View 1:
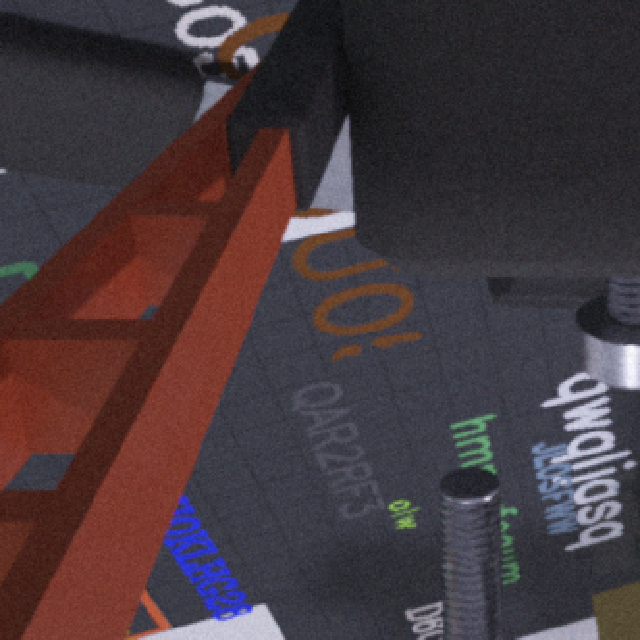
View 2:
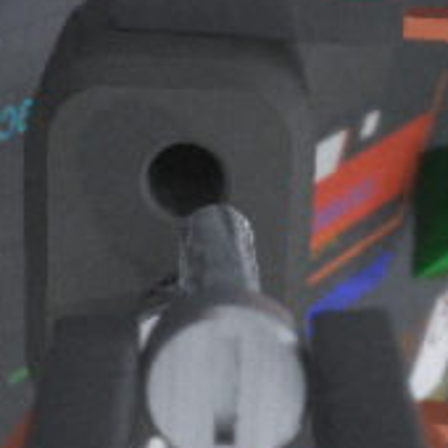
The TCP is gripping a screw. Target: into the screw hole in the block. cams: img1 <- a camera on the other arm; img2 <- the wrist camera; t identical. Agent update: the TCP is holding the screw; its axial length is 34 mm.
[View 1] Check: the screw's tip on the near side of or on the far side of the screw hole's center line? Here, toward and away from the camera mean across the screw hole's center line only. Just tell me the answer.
near side
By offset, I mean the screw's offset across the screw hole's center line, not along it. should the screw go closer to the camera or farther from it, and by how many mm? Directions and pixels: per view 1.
farther from the camera, 3 mm
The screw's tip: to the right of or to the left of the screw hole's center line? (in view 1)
left
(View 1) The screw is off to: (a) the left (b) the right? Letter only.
a
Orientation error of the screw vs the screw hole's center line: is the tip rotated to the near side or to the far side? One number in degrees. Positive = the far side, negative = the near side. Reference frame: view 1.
1
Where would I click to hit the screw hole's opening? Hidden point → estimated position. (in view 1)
[490, 229]
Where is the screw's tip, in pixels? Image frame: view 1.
[470, 482]
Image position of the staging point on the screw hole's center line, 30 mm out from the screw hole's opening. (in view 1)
[496, 514]
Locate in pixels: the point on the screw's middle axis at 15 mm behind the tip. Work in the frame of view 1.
[473, 618]
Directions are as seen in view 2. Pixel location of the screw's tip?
[216, 237]
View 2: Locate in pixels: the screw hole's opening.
[185, 182]
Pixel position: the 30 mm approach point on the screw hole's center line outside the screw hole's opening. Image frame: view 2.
[180, 283]
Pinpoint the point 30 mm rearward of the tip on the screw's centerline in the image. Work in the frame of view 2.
[224, 370]
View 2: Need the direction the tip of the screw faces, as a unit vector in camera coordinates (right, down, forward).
[-0.01, -0.39, 0.92]
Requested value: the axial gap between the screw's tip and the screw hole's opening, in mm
25 mm
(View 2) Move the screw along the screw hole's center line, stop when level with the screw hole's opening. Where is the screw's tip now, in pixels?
[215, 161]
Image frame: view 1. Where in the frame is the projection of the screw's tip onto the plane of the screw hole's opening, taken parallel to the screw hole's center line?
[463, 242]
